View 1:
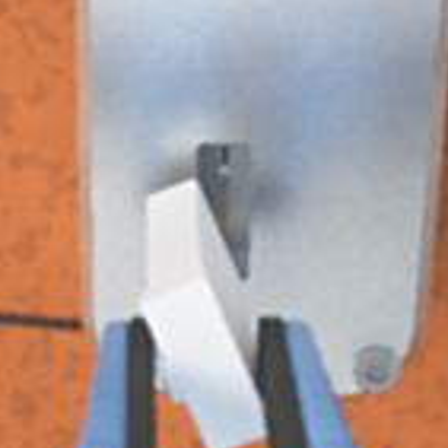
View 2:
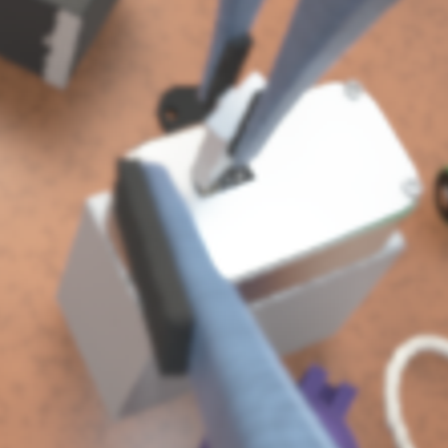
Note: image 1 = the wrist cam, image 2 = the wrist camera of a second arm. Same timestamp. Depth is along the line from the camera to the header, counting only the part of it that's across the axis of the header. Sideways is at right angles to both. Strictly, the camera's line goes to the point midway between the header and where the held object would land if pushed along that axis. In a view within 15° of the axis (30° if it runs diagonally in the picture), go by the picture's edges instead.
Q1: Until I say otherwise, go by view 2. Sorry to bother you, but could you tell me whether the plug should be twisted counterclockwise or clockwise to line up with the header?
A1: Clockwise

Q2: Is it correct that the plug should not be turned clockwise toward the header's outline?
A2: No

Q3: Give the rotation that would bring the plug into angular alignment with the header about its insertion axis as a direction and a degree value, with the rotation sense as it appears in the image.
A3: clockwise 23 deg

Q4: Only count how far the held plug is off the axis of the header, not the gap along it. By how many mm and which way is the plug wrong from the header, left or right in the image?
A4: 3 mm left

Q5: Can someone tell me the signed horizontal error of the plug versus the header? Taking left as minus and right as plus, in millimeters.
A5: -3 mm

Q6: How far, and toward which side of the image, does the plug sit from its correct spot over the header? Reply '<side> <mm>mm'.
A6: left 3mm

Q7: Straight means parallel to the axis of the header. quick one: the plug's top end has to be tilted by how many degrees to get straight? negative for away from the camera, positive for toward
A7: -6°

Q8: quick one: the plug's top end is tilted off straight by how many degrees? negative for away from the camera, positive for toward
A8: +6°

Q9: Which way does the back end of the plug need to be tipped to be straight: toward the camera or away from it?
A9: The back end needs to be tipped away from the camera.

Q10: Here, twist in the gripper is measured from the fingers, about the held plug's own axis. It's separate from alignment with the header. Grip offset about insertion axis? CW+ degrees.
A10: -23°

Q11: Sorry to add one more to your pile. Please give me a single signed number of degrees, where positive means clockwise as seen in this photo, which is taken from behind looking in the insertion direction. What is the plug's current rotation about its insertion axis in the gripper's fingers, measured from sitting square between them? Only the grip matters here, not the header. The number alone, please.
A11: -23
